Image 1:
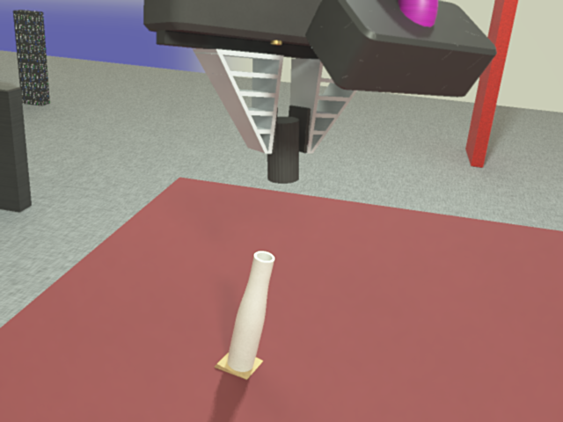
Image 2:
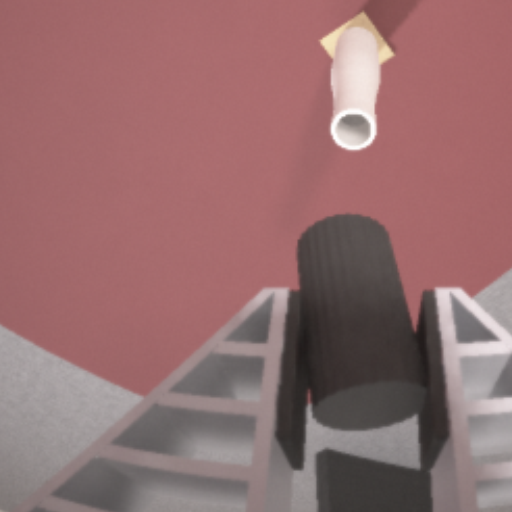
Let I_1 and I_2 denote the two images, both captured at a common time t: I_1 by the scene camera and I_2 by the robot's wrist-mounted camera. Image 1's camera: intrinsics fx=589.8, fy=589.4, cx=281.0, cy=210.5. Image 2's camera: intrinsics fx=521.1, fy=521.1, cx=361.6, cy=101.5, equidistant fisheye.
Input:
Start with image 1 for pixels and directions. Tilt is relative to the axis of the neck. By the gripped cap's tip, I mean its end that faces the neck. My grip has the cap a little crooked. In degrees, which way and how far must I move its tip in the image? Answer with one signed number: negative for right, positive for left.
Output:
13°
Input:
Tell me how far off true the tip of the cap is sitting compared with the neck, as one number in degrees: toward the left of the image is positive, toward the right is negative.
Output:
-13°
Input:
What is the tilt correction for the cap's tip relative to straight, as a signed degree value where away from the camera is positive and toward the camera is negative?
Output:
+4°
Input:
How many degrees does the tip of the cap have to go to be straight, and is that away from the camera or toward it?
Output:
4°, away from the camera
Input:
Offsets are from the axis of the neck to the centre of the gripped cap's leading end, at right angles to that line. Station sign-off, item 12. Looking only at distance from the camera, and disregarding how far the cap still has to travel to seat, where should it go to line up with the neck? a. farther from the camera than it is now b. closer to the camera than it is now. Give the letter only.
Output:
b
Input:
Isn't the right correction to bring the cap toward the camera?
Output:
Yes
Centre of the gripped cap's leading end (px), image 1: (283, 178)
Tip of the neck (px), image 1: (264, 256)
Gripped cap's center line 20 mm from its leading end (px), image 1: (282, 140)
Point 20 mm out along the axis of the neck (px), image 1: (271, 224)
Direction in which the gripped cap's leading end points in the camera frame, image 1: [0.01, 0.93, 0.36]
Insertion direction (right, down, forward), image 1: [-0.20, 0.88, 0.43]
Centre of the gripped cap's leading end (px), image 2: (343, 247)
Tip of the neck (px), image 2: (353, 130)
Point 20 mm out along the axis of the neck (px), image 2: (352, 169)
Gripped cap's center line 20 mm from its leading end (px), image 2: (360, 345)
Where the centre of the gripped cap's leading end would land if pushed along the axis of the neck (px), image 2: (349, 131)
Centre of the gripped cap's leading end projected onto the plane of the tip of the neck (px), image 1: (265, 256)
